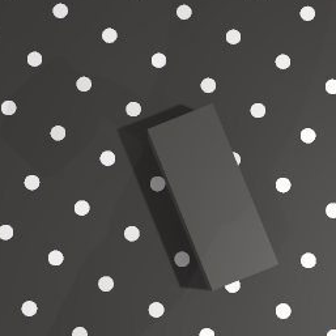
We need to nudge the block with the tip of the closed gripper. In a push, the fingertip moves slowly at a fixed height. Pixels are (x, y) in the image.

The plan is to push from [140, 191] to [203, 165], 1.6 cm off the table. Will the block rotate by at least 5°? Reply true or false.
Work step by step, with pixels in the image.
In the image, it goes mostly right.
The center of mass is at [210, 199].
The push's line passes above the center of mass.
Pushing right, above the center of mass, turns it clockwise.
Answer: true
